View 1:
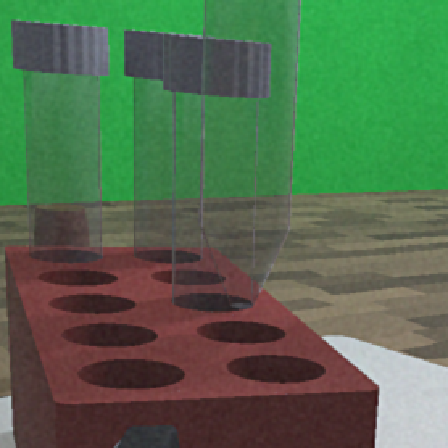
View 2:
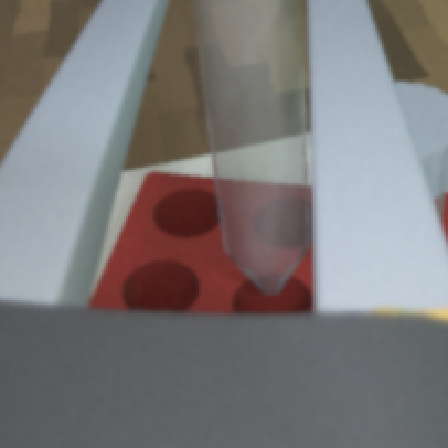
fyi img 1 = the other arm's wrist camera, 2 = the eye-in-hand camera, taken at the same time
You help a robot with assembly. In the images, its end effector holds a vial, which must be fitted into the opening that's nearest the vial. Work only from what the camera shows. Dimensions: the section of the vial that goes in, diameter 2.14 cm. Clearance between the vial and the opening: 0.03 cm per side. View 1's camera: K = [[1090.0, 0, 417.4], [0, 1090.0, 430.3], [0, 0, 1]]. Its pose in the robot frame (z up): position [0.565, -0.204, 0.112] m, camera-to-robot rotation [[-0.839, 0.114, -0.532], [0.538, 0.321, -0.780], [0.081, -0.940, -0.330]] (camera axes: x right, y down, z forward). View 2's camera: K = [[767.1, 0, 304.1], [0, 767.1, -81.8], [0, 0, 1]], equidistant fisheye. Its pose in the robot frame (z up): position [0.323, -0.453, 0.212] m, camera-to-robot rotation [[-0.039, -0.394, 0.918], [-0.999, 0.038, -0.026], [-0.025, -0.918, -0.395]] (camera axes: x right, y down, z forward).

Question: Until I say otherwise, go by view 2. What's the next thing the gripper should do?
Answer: It's lined up and straight, so push it straight in.
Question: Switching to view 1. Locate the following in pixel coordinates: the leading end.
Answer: (241,305)
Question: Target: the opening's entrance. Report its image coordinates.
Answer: (241,331)
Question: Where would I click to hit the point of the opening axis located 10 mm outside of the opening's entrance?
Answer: (242,292)
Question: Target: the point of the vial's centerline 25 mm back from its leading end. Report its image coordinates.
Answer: (245,202)
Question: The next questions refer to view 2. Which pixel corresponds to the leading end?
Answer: (271,287)
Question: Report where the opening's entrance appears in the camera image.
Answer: (272,302)
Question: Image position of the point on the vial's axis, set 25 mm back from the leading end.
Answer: (265,224)
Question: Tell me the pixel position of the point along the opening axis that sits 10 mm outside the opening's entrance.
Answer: (270,279)
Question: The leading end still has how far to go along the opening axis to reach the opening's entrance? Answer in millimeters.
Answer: 6.6 mm
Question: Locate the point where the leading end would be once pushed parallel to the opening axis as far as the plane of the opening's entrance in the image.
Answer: (272,302)
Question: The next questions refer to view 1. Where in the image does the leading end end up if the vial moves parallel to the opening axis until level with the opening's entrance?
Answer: (241,331)
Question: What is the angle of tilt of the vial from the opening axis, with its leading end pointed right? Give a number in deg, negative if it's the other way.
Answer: -0.4
